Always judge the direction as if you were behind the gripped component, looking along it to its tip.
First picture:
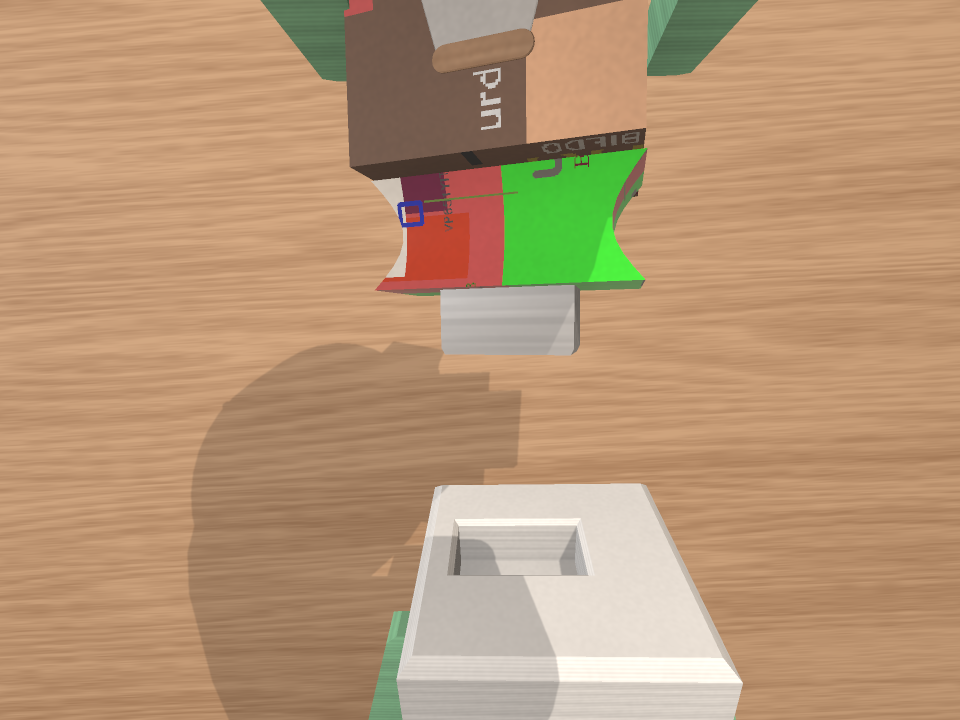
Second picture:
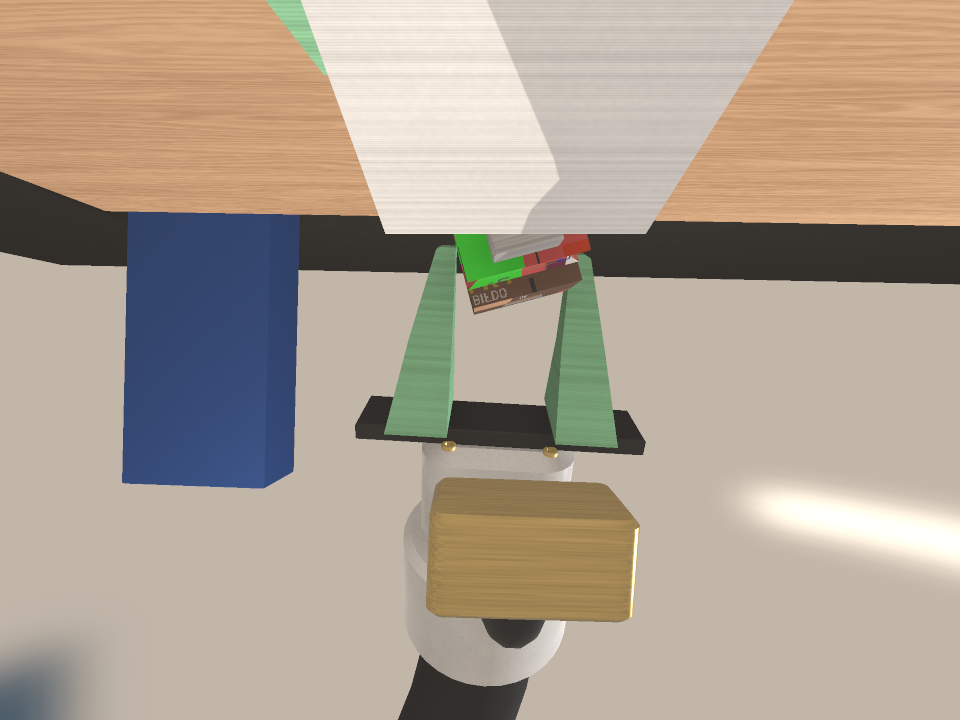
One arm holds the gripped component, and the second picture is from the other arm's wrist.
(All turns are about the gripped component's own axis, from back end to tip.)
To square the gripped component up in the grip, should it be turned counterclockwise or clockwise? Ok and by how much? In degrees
18.1 degrees counterclockwise

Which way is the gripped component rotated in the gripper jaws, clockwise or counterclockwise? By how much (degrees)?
18.1 degrees clockwise
